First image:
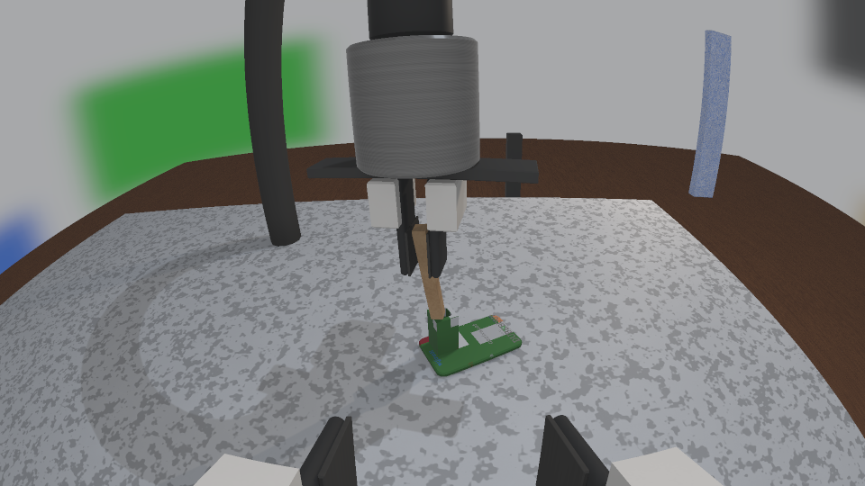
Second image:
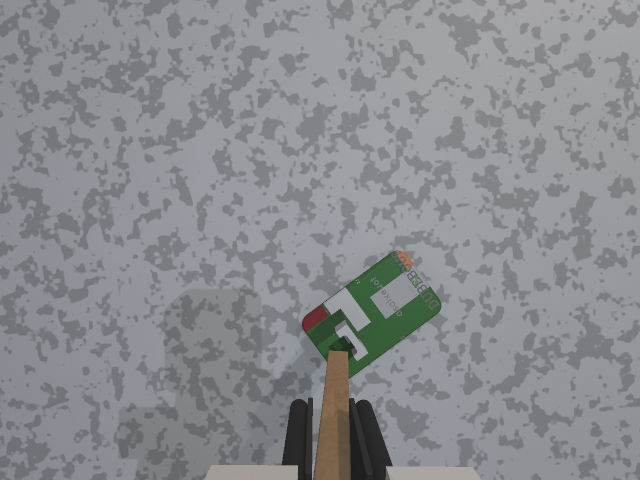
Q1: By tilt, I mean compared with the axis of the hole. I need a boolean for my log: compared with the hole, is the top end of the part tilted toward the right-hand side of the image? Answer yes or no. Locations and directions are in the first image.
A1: no

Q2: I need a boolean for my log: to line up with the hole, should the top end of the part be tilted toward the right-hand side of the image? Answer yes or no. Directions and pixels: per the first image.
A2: yes

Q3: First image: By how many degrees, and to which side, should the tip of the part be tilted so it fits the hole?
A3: 7° to the left

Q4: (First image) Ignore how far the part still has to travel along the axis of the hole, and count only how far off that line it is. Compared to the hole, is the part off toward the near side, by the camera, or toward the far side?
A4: Toward the near side, 3 mm.

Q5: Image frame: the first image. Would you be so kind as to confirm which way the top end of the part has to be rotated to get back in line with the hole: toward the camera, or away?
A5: Away

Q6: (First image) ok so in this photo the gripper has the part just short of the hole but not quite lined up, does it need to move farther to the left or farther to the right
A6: farther to the right

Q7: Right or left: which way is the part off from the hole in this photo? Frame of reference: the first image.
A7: It's off to the left.

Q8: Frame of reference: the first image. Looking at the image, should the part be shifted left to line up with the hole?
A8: No
